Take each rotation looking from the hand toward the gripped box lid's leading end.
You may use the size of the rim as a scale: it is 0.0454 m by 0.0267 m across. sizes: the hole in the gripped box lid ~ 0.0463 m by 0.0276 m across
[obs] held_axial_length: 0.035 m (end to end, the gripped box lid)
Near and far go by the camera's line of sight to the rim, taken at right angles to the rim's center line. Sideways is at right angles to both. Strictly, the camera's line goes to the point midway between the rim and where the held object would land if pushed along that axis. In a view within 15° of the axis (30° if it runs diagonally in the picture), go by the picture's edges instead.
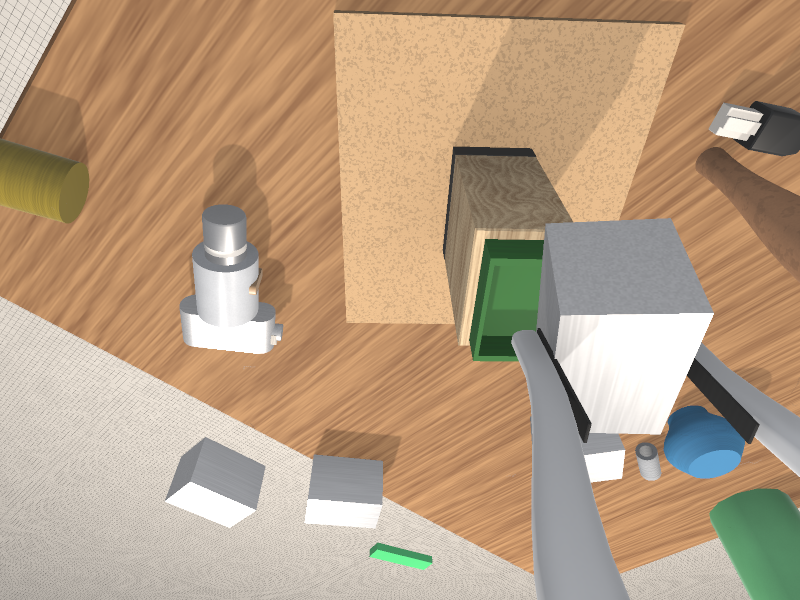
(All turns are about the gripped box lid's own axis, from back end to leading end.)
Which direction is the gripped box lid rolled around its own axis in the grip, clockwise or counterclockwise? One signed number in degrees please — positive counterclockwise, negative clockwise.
10
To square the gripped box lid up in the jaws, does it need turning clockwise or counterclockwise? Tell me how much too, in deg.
Clockwise, 10°
